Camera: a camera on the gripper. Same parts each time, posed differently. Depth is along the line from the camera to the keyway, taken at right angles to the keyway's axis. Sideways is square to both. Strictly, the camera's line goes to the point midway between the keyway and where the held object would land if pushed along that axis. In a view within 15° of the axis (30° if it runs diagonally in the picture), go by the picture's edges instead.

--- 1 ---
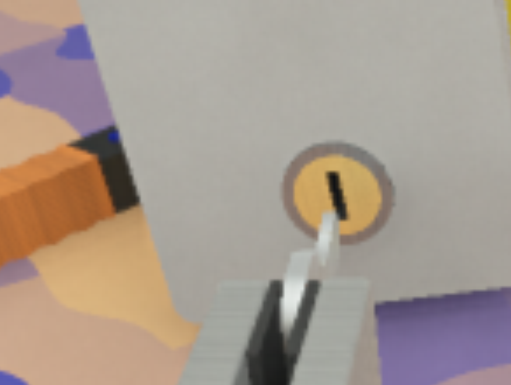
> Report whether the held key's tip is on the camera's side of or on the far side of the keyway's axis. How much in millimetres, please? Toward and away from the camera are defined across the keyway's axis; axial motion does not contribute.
far side, 1.5 mm
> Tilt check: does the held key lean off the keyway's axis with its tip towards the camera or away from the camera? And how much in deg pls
away, 2°
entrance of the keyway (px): (337, 196)
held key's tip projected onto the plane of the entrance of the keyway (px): (338, 204)
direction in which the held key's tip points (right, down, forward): [-0.05, -0.49, 0.87]
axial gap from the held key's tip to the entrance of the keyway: 7.7 mm

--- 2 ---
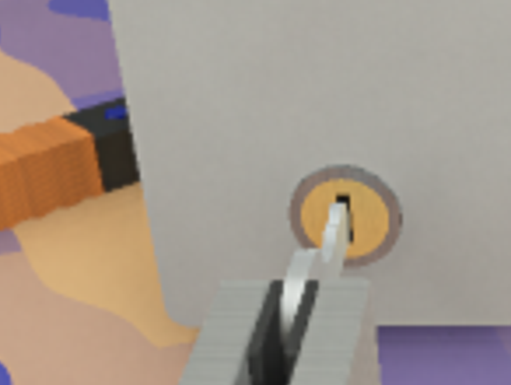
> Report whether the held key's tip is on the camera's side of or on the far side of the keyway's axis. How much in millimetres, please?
camera's side, 2.9 mm
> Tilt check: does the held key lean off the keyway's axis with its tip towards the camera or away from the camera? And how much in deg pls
0°
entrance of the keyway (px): (345, 218)
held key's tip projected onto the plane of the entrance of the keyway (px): (345, 203)
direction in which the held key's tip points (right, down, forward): [-0.01, -0.53, 0.85]
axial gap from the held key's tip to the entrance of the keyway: 4.3 mm

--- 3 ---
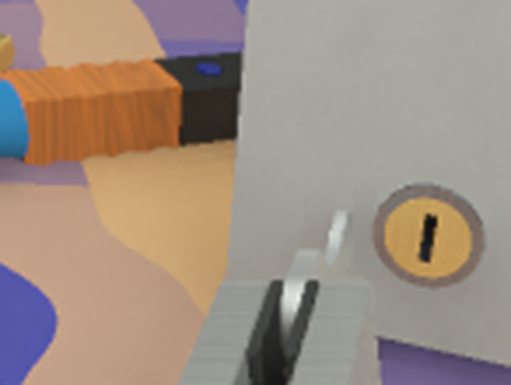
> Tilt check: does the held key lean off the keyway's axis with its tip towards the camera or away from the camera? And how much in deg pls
away, 3°
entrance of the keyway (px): (427, 238)
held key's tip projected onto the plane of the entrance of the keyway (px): (349, 218)
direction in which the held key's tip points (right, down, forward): [0.01, -0.50, 0.87]
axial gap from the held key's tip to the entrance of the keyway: 1.4 mm

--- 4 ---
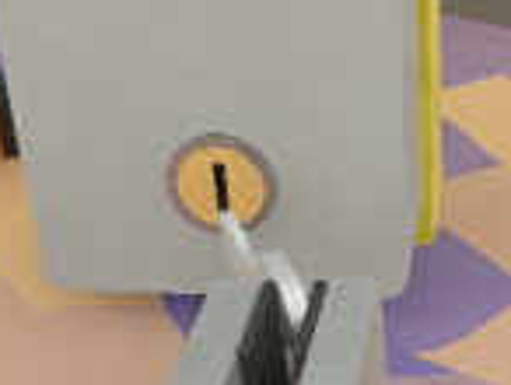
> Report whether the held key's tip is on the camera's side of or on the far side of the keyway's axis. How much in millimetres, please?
camera's side, 1.9 mm
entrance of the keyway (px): (221, 187)
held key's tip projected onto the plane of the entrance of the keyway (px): (241, 186)
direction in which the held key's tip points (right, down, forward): [-0.44, -0.48, 0.76]
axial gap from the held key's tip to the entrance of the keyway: 14.3 mm

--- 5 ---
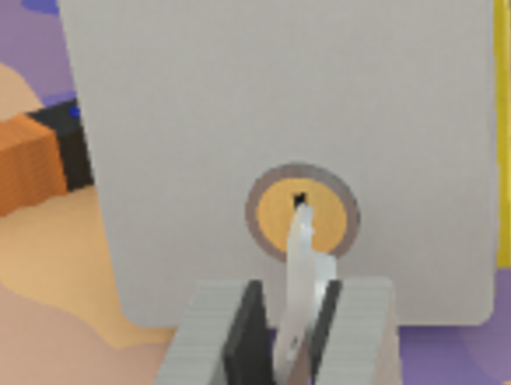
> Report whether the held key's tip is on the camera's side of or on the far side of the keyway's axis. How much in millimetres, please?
camera's side, 1.3 mm
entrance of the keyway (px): (302, 218)
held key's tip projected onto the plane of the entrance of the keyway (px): (301, 210)
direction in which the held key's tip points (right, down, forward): [-0.18, -0.52, 0.83]
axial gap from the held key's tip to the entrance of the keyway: 1.8 mm

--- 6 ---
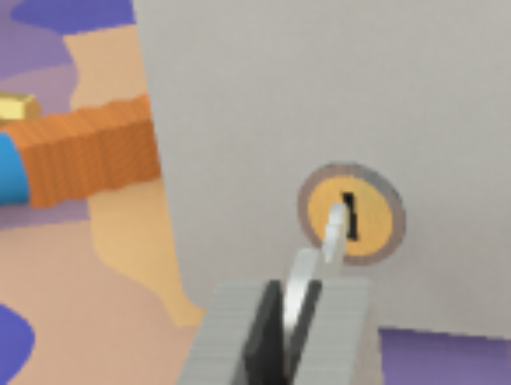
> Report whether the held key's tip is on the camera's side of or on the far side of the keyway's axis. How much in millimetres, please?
camera's side, 1.7 mm
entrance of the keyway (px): (350, 216)
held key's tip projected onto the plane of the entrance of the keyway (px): (348, 205)
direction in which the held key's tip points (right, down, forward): [-0.01, -0.53, 0.85]
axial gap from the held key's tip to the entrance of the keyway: 3.6 mm

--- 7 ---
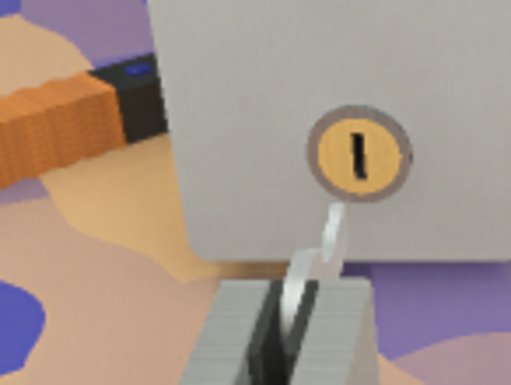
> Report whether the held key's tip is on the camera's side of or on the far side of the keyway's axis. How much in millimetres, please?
0.0 mm
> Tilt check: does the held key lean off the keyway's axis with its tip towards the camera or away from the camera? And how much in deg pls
0°
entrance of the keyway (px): (359, 156)
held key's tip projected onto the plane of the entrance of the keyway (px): (359, 156)
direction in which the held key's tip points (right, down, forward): [-0.01, -0.53, 0.85]
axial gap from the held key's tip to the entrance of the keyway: 23.3 mm

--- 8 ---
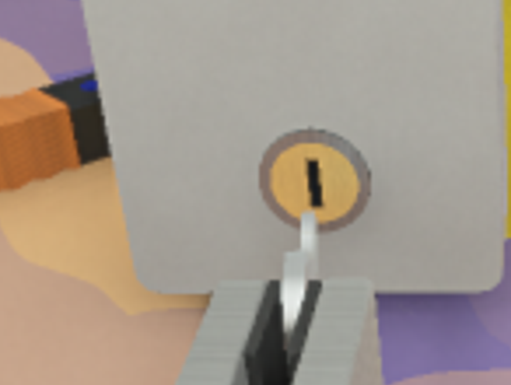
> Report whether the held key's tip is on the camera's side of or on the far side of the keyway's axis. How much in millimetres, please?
far side, 3.5 mm
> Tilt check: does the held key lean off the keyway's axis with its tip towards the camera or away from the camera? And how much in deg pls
away, 5°
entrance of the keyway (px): (314, 183)
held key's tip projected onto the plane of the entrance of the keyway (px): (317, 203)
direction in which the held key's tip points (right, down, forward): [-0.13, -0.49, 0.86]
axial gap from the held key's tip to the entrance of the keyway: 7.6 mm
